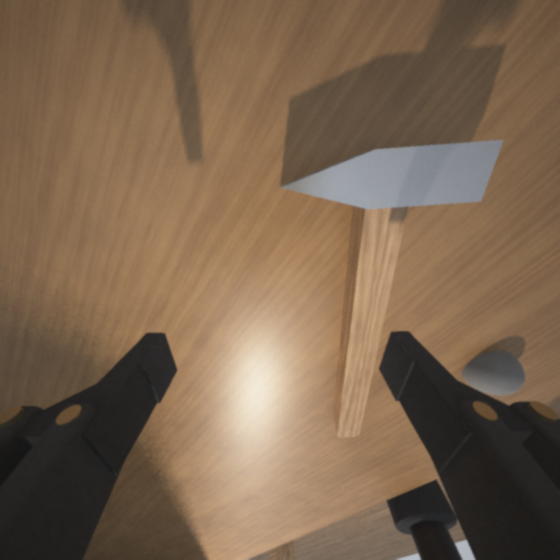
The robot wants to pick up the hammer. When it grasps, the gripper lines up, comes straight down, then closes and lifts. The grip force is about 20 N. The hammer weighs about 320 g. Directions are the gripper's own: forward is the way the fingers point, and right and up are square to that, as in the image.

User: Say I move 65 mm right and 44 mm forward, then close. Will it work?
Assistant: Yes.

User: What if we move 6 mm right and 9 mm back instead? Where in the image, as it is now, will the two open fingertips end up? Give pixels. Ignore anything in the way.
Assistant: (175, 370) and (410, 368)

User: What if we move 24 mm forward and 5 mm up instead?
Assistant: (191, 310) and (364, 309)

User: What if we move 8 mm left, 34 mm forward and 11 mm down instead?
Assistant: (190, 322) and (340, 321)

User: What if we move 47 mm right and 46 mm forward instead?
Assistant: (280, 295) and (422, 294)

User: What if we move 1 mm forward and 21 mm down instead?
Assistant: (183, 381) and (372, 379)

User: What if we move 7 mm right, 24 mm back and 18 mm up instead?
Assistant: (140, 374) and (466, 371)

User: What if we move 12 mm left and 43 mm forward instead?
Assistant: (186, 298) and (332, 297)
